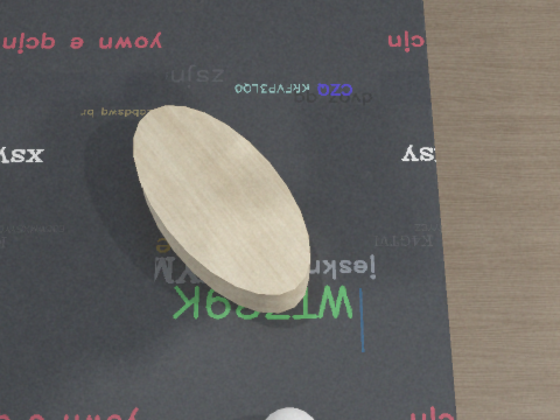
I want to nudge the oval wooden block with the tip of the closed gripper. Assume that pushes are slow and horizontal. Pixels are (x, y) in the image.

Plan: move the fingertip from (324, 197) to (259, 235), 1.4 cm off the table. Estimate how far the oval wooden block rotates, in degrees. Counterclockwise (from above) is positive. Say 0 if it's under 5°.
-26
